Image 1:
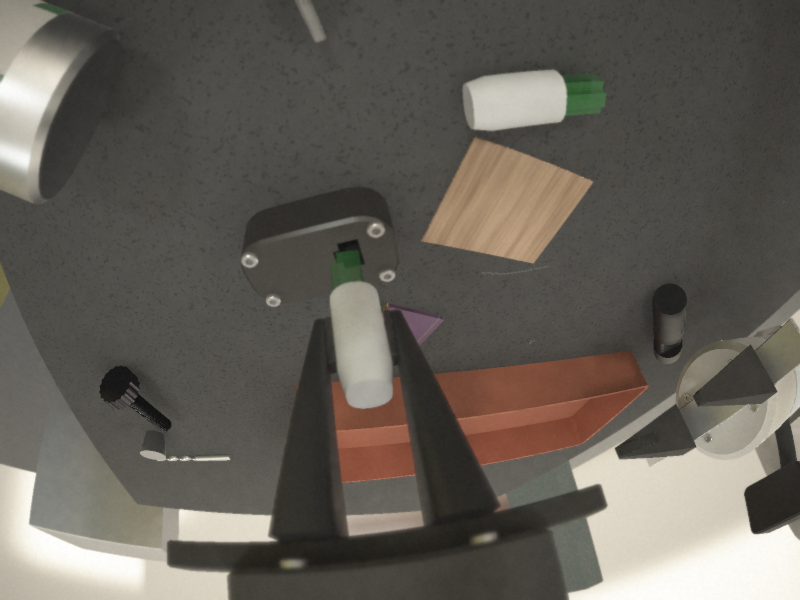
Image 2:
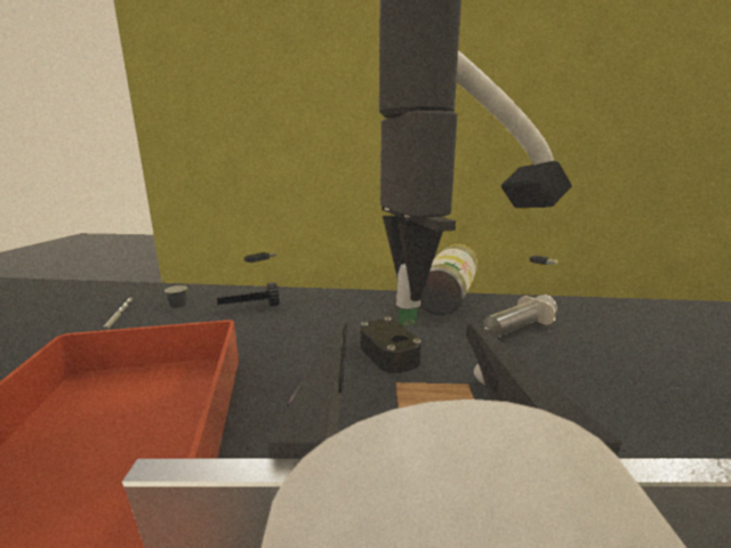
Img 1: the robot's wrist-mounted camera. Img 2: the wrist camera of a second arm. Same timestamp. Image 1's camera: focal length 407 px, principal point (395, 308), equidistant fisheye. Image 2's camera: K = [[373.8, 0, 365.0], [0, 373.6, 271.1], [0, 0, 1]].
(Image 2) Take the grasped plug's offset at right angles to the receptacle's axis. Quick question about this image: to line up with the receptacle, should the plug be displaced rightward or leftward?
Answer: It should be displaced leftward.
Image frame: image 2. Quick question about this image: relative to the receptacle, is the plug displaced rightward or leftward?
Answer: It's displaced rightward.
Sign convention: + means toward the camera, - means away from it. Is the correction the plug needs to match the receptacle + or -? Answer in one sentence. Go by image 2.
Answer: The correction is +.
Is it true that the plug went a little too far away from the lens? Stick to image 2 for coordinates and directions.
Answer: Yes
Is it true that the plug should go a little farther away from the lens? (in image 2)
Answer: No
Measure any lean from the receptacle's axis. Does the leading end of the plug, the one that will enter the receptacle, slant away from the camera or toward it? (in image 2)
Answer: away
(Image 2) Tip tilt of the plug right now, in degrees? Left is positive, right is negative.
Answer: +2°
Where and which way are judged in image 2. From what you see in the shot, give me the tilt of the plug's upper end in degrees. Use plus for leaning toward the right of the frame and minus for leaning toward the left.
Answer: 2°
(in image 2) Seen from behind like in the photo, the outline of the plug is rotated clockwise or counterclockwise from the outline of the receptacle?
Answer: clockwise
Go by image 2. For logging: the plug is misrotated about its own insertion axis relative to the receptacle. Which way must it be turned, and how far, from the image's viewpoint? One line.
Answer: counterclockwise 8 degrees
